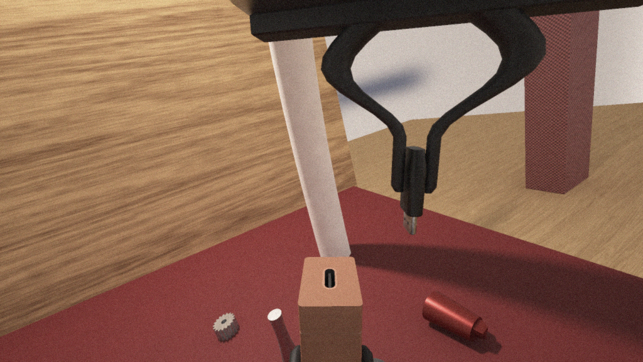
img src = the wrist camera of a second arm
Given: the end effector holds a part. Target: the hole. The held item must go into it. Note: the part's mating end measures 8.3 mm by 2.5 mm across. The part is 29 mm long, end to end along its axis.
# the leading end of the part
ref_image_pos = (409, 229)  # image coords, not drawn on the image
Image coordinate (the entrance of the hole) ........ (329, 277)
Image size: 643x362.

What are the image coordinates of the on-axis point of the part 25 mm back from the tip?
(414, 159)

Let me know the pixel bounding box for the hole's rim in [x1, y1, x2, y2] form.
[324, 268, 335, 288]

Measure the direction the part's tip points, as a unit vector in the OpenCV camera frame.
[0.02, 0.97, 0.26]

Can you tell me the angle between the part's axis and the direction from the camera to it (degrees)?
65°

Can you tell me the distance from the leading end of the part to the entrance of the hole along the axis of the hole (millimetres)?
5.7 mm

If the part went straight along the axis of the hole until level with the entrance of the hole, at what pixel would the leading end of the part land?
(408, 244)

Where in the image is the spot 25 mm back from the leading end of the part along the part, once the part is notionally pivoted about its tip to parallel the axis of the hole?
(414, 159)

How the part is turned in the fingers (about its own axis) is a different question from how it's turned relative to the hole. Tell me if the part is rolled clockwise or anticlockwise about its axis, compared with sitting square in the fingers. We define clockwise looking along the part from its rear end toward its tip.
Anticlockwise

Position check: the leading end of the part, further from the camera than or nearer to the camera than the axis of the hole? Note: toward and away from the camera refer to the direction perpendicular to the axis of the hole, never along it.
Further

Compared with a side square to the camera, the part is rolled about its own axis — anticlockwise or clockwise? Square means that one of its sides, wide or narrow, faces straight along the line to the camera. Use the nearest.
Anticlockwise

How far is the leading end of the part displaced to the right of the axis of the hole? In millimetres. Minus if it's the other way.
24.0

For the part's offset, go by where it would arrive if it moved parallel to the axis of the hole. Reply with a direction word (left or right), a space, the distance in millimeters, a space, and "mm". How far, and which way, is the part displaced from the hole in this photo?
right 24.0 mm

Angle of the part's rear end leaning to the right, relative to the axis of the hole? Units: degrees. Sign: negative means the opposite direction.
0
